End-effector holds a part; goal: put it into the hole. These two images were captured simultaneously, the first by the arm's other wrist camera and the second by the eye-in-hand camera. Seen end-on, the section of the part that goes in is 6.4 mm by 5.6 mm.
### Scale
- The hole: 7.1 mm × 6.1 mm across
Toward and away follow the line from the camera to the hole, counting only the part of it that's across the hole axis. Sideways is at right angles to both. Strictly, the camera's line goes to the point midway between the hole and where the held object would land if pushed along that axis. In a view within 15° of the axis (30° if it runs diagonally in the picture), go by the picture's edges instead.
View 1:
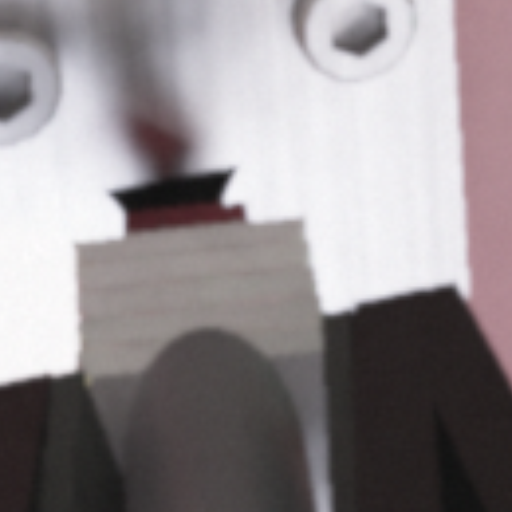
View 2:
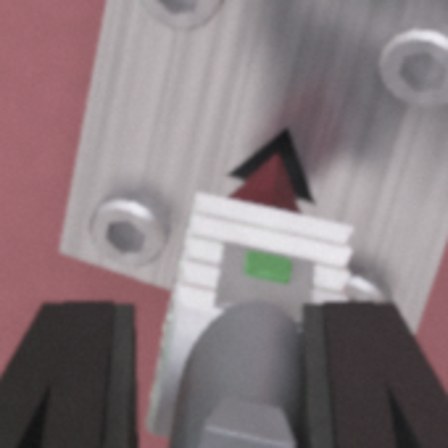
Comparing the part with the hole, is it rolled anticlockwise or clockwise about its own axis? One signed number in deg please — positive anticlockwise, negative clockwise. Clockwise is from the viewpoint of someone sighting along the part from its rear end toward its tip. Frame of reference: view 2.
0
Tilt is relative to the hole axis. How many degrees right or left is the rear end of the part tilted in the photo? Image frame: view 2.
9° right.
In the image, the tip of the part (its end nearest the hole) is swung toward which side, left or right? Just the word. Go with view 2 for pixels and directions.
left
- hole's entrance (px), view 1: x=176, y=213
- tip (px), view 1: x=186, y=237
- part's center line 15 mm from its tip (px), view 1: x=206, y=398
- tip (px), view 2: x=268, y=189
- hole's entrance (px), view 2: x=276, y=169
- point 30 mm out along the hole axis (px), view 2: x=164, y=439
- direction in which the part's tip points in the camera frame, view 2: [0.11, -0.50, 0.86]
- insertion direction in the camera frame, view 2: [0.26, -0.46, 0.85]
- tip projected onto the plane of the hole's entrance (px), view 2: x=276, y=169
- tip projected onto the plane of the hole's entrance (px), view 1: x=175, y=213
